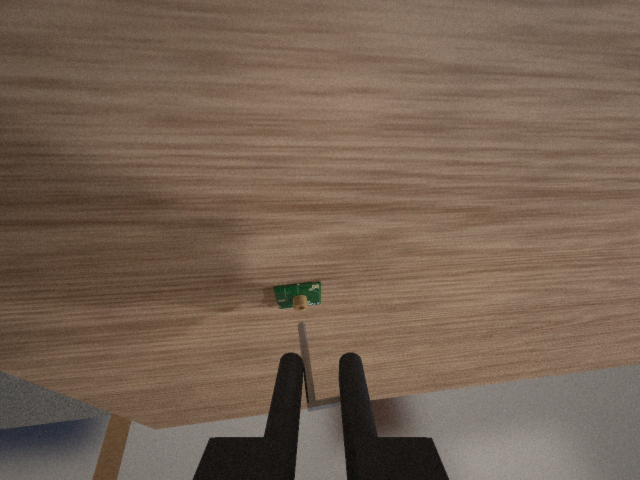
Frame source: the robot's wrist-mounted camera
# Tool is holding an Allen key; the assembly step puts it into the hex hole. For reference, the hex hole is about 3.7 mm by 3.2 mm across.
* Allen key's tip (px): (301, 324)
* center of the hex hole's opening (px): (300, 308)
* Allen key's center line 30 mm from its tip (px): (311, 401)
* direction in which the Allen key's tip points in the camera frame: [-0.16, -0.72, 0.68]
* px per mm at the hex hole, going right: 2.2
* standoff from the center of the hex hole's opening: 8.0 mm
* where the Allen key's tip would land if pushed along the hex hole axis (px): (299, 306)
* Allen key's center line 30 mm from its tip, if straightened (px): (308, 403)
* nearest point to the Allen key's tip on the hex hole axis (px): (302, 325)
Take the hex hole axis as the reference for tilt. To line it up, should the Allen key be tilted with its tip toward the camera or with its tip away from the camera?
Tilt it 4° with its tip toward the camera.
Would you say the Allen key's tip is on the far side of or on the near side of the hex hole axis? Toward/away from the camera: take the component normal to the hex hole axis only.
near side
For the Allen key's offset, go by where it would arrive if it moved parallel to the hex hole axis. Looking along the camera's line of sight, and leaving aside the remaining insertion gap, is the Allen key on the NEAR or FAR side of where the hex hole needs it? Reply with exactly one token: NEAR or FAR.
NEAR
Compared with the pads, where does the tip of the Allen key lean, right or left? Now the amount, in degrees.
left, 9 degrees
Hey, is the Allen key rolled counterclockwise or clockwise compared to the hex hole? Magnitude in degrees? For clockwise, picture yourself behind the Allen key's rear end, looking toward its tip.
Can't tell exactly from this view: somewhere between 48 degrees clockwise and 13 degrees counterclockwise. A closer look or another angle would help.
